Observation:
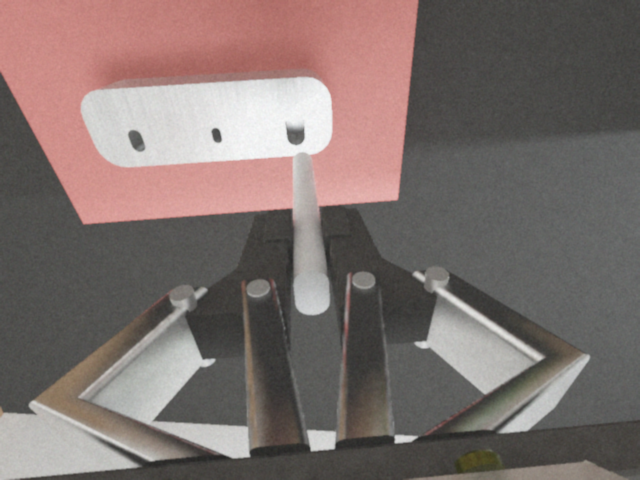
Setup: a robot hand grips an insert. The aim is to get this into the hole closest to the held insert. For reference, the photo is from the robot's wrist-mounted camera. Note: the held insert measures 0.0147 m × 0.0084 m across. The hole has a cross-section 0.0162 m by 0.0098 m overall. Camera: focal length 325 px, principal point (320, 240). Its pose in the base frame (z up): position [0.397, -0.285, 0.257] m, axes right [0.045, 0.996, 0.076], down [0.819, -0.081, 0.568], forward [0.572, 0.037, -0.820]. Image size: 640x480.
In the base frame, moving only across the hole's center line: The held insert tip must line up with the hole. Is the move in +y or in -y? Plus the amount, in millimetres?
-y, 2 mm

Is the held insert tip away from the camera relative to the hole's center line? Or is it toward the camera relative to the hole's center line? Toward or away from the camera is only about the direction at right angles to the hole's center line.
away

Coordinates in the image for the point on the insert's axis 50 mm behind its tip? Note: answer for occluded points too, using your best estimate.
(307, 230)

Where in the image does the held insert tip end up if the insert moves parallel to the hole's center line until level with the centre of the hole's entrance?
(300, 143)

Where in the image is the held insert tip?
(303, 168)

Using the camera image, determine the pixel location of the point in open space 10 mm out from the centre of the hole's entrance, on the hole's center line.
(295, 136)

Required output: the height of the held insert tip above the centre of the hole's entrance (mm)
34 mm

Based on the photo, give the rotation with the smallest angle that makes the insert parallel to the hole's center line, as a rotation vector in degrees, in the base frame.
[0, 0, 0]

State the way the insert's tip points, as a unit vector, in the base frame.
[0.00, 0.01, -1.00]

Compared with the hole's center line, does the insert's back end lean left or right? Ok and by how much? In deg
left, 0.4°

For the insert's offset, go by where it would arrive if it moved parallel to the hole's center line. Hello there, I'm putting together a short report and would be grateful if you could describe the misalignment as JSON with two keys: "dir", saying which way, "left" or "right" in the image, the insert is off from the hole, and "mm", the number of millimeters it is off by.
{"dir": "right", "mm": 2}

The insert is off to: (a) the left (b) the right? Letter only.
b

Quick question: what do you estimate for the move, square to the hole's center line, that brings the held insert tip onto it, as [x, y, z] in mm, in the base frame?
[-6.9, -2.3, 0.0]
